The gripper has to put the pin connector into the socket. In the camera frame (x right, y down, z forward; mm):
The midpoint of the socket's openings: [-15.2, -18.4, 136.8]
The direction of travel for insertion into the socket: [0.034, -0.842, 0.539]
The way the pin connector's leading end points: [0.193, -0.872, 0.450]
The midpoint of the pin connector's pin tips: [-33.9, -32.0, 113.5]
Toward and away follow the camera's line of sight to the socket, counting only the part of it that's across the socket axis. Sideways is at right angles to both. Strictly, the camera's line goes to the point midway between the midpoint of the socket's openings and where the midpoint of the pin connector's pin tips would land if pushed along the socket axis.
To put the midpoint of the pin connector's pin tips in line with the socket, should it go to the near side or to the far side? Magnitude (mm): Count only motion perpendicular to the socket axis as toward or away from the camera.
20.4 mm to the far side

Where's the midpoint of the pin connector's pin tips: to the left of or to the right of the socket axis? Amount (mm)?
25.6 mm left

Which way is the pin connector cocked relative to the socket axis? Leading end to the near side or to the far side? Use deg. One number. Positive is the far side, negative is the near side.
-8

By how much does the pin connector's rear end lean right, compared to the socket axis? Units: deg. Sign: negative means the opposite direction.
-7
